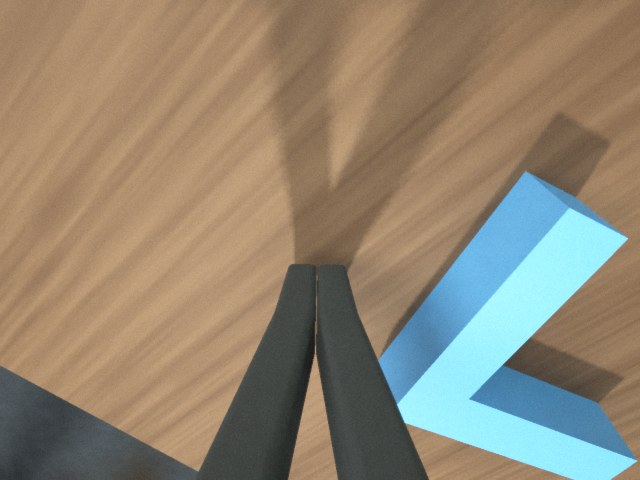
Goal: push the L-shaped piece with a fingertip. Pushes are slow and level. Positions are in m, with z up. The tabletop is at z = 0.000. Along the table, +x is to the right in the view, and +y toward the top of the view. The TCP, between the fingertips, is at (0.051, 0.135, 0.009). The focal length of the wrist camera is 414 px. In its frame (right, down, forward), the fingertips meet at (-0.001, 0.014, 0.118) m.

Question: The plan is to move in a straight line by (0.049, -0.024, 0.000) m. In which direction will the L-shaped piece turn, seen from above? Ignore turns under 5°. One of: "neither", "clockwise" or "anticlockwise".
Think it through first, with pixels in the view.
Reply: The push goes from (316, 288) to (472, 350).
In the view, it goes mostly right.
The center of mass is at (500, 365). Projected to the push's height, it's at (498, 360).
The push's line passes through the center of mass.
Pushing right, through the center of mass, slides it with almost no turn.
Answer: neither

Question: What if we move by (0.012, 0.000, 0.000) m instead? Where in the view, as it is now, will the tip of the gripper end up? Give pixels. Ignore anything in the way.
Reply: (357, 288)
